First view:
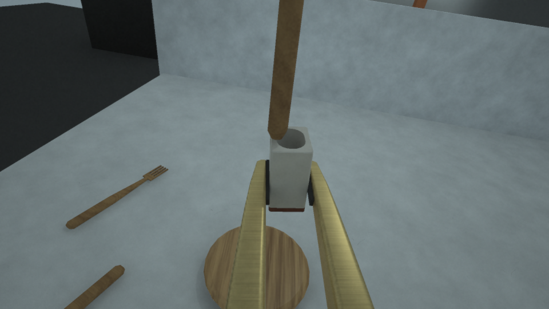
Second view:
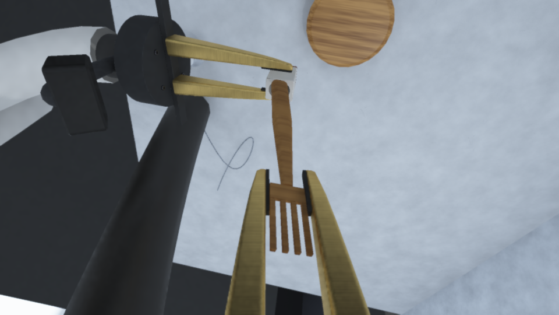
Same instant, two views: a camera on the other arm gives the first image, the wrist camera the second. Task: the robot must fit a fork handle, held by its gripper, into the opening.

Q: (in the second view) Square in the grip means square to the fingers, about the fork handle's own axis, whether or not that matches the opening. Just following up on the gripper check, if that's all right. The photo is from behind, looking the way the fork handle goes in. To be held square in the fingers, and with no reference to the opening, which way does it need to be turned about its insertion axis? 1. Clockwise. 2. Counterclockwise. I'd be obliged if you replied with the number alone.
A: 2

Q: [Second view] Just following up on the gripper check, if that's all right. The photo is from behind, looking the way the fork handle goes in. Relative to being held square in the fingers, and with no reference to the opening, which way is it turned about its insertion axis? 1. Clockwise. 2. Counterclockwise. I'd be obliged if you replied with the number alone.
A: 1

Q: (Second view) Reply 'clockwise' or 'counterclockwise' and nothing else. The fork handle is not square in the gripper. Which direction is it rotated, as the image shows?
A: clockwise

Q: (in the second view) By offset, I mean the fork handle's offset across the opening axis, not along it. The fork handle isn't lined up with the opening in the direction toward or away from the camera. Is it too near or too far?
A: Too near

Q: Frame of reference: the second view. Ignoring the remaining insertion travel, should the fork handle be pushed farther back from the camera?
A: Yes.

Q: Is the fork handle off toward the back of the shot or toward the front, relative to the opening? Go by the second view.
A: Toward the front

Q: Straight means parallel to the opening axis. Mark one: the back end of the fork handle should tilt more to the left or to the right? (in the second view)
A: left

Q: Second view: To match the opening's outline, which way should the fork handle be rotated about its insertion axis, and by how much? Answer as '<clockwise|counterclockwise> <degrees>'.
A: counterclockwise 13
